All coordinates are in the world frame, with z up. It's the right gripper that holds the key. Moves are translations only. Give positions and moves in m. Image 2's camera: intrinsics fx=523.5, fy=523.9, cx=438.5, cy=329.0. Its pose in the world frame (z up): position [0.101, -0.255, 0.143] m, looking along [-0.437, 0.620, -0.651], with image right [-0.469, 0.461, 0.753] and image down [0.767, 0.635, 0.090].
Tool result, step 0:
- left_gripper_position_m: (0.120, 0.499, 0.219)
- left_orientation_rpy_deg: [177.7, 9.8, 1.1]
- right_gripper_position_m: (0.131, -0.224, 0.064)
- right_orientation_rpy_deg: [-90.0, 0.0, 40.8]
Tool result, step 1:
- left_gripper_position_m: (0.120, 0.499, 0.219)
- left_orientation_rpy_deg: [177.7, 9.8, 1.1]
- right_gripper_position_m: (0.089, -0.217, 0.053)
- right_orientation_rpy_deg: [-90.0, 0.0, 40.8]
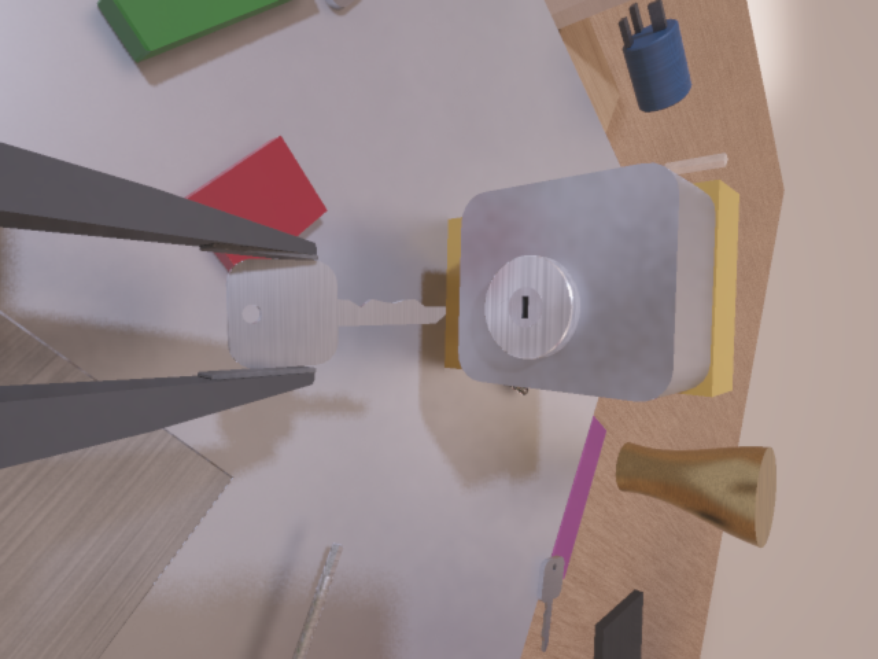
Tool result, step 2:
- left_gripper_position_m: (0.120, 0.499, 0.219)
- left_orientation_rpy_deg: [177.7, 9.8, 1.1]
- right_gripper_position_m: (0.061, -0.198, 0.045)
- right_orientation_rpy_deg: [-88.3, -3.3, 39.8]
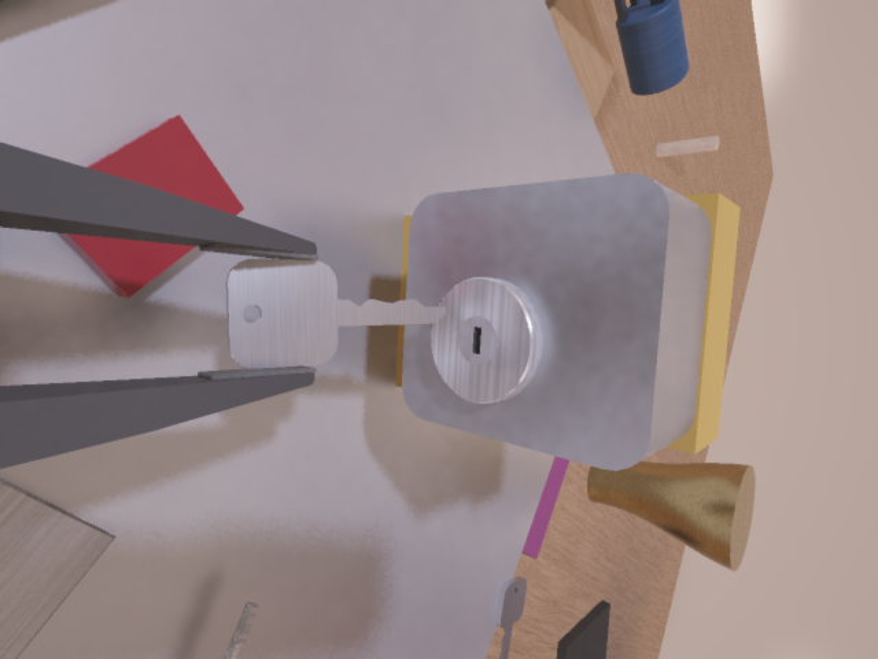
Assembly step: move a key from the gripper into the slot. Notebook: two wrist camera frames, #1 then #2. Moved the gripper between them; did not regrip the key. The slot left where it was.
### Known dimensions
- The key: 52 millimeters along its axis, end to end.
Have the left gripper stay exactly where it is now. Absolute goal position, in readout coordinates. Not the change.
(0.120, 0.499, 0.219)
